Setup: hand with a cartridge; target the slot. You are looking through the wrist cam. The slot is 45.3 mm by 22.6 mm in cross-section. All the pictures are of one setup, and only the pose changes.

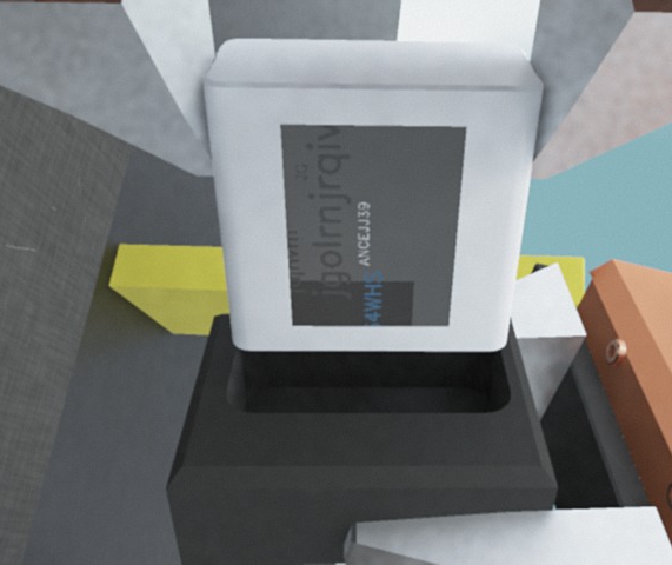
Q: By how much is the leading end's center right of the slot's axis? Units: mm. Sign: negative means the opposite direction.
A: 0.0
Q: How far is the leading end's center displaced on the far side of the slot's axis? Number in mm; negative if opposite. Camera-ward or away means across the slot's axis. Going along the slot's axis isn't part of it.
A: 0.0
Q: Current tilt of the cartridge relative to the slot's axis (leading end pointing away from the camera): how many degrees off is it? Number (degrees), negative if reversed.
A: 0
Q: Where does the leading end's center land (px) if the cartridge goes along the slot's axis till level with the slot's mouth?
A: [369, 364]

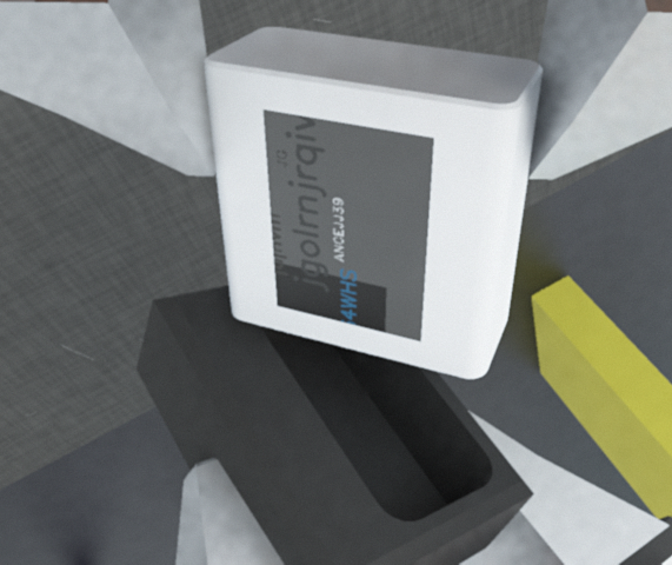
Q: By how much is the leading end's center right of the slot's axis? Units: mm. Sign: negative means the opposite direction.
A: -5.2
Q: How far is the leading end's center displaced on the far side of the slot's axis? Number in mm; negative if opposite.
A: 4.8
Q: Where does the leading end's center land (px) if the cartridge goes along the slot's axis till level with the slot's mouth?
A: [351, 353]

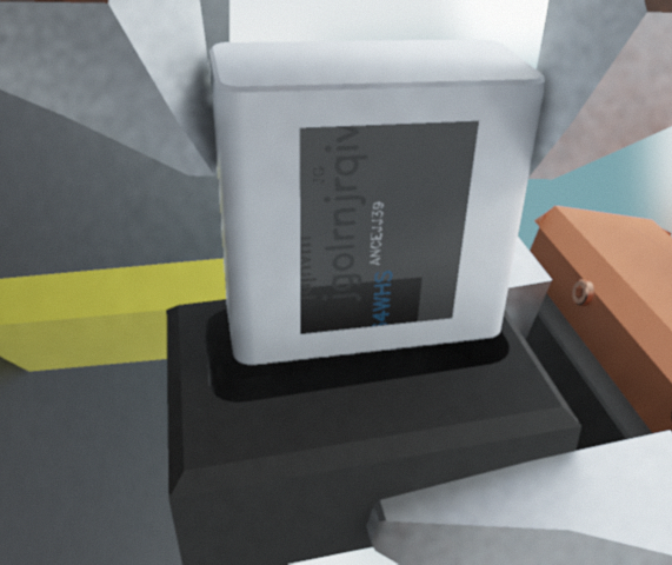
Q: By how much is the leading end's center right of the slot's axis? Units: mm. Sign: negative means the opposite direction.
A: 1.1
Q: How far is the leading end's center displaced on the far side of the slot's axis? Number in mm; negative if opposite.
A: 3.5
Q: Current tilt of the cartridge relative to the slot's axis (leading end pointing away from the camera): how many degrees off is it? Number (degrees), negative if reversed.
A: 0
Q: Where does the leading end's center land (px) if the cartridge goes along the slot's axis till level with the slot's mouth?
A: [362, 321]

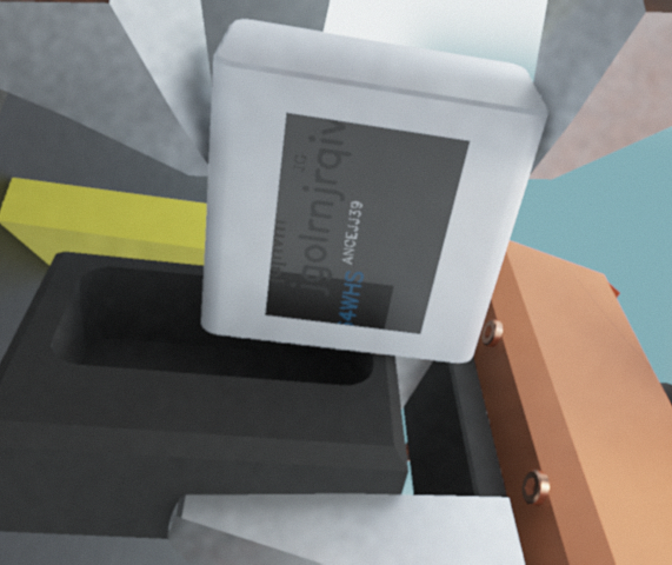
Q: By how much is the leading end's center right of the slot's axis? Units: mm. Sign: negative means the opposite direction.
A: 17.7
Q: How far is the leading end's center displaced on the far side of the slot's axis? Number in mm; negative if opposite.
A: 4.9
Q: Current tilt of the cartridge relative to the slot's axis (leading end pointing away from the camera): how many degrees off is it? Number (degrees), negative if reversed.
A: -2
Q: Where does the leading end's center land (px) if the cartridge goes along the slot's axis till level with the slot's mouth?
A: [340, 316]

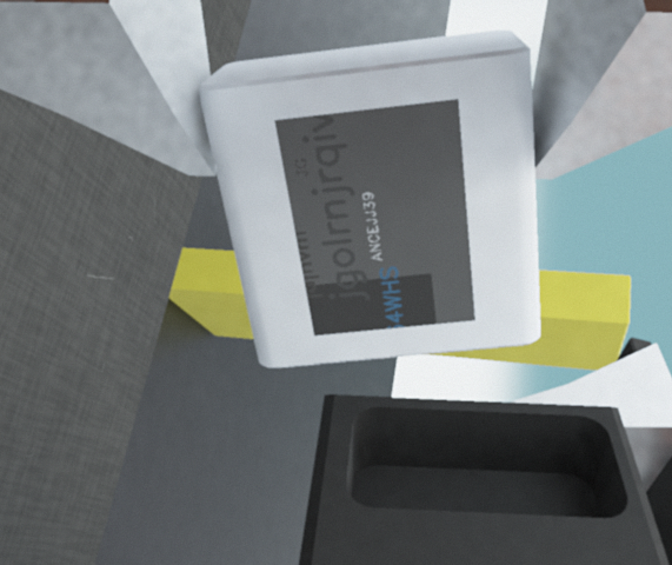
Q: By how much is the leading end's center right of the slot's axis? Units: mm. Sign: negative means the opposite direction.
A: -15.5
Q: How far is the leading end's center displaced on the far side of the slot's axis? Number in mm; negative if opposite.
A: 1.6
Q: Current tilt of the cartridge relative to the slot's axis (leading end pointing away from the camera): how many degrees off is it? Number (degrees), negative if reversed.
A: -7
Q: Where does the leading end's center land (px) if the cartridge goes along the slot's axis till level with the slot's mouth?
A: [393, 441]

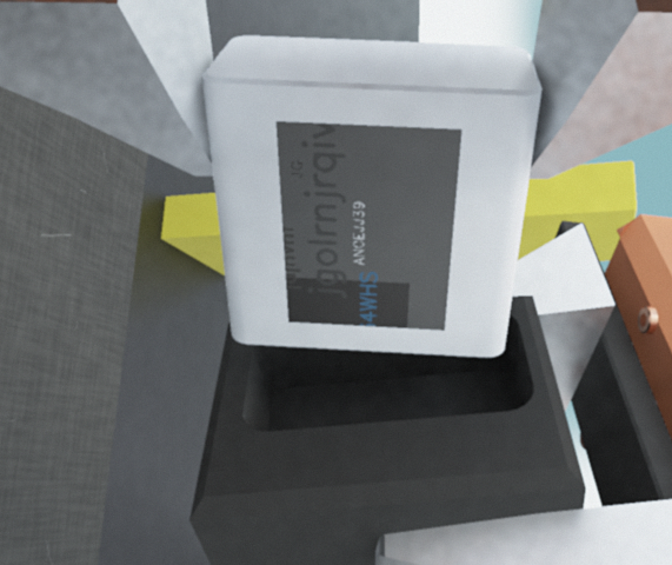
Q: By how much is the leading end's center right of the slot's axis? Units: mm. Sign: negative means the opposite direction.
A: -1.2
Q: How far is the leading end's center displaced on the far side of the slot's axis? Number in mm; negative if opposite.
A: 3.8
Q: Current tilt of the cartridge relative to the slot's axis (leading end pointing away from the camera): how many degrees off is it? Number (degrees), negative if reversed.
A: -5
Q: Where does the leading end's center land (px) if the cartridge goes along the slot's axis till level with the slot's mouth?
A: [375, 351]

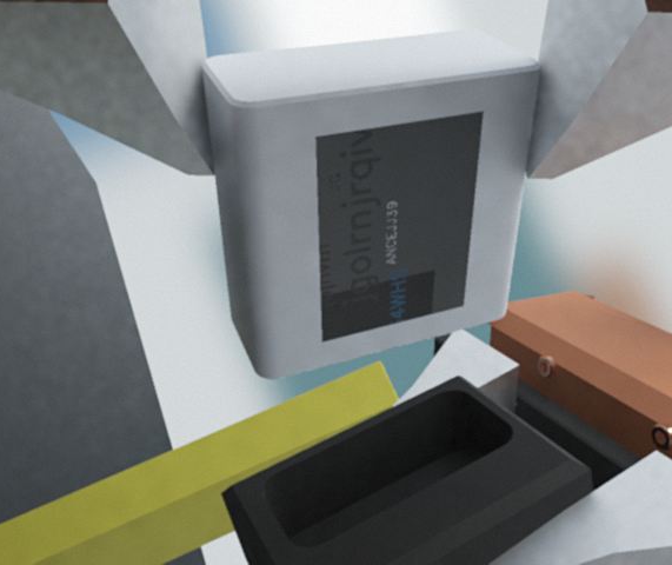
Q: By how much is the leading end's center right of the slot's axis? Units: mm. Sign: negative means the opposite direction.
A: 2.8
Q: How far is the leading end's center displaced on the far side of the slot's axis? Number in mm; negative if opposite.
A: -6.1
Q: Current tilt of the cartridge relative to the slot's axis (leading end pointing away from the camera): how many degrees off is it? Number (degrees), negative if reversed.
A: 11
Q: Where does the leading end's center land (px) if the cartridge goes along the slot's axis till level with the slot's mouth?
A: [408, 476]

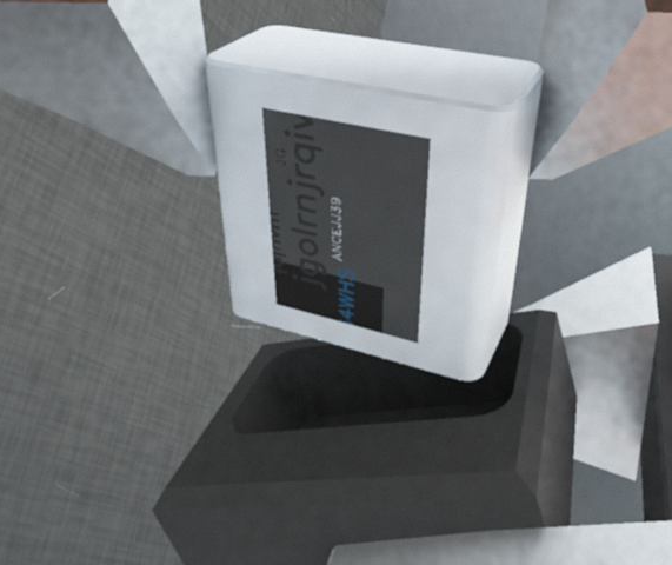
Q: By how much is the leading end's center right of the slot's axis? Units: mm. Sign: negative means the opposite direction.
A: 2.7
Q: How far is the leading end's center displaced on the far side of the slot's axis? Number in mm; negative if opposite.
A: 6.3
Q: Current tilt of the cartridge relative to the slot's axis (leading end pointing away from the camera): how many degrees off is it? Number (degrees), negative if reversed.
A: 12
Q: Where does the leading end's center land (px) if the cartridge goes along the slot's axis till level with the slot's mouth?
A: [383, 352]
